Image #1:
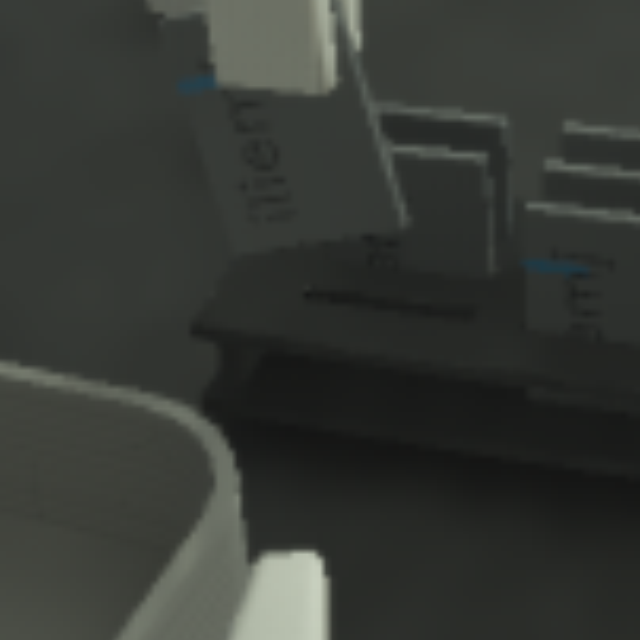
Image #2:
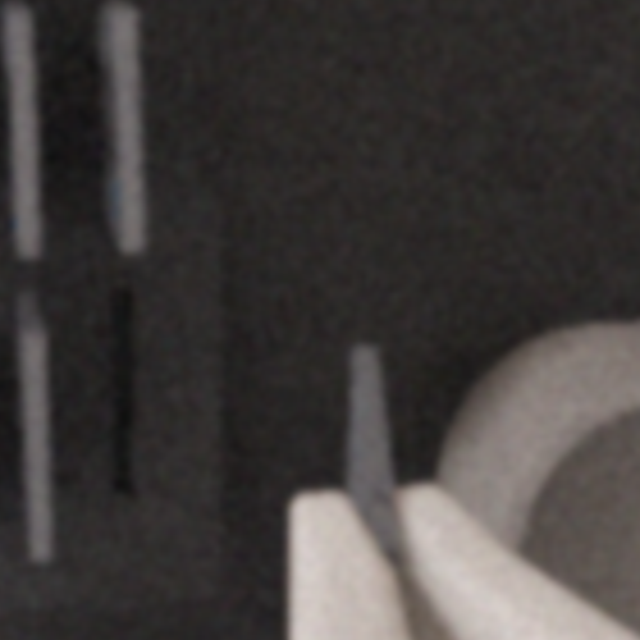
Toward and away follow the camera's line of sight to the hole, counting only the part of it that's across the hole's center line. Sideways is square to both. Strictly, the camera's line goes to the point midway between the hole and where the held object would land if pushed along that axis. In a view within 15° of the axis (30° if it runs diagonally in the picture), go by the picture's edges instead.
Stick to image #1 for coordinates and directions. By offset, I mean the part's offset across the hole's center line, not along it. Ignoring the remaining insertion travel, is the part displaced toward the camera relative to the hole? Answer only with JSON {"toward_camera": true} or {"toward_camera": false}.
{"toward_camera": true}
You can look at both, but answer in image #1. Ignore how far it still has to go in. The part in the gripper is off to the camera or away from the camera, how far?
To the camera, 20.2 mm.
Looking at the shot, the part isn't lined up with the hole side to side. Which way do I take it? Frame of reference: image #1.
Right
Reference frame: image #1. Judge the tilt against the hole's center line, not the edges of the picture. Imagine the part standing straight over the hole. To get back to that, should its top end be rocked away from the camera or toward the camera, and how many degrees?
Toward the camera, 15 degrees.
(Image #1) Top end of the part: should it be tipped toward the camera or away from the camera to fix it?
toward
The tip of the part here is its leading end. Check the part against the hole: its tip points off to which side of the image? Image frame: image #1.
Right
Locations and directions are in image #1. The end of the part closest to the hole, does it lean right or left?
It leans right.
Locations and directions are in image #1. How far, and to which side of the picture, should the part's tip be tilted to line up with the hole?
12° to the left
